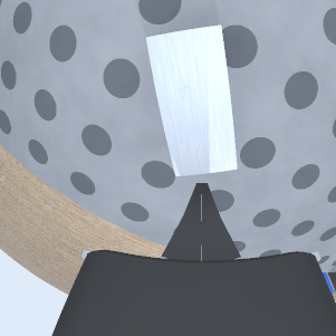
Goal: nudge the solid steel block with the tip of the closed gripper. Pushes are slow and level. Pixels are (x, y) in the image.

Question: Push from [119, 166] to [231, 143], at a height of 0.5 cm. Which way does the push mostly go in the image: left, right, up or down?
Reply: right

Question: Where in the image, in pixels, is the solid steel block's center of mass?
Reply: [196, 104]

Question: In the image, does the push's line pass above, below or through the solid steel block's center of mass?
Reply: Below it

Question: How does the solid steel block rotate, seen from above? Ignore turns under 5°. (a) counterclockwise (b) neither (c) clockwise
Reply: a
